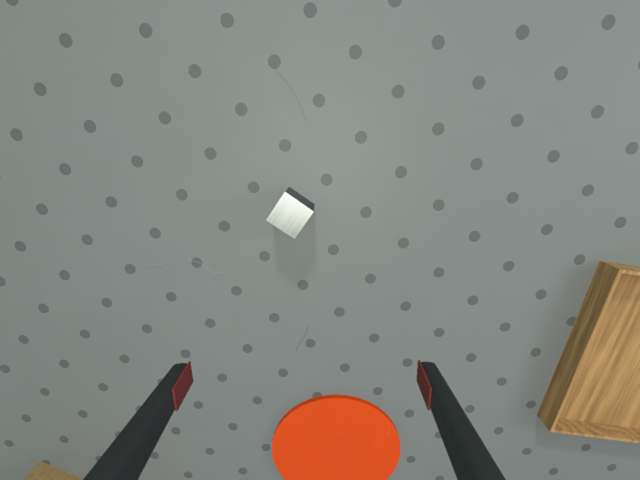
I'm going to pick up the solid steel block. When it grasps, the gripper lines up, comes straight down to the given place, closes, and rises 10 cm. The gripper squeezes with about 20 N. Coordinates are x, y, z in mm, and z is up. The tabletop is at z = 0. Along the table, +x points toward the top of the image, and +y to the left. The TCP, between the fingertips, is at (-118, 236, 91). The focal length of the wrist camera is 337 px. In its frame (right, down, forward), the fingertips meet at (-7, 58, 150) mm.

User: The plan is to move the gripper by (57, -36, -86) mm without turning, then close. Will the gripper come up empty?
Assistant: Yes.

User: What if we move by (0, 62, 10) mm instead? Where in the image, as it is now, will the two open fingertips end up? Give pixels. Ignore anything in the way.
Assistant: (35, 386) and (273, 385)

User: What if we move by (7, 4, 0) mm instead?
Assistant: (180, 357) and (408, 355)

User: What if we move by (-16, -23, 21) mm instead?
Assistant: (233, 441) and (486, 440)

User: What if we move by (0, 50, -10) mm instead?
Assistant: (94, 356) and (304, 355)

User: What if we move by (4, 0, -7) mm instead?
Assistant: (196, 355) and (413, 353)

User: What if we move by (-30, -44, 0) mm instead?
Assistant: (292, 426) and (506, 425)

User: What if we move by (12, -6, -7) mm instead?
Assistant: (208, 339) and (428, 337)

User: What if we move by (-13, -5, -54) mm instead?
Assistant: (235, 331) and (399, 330)
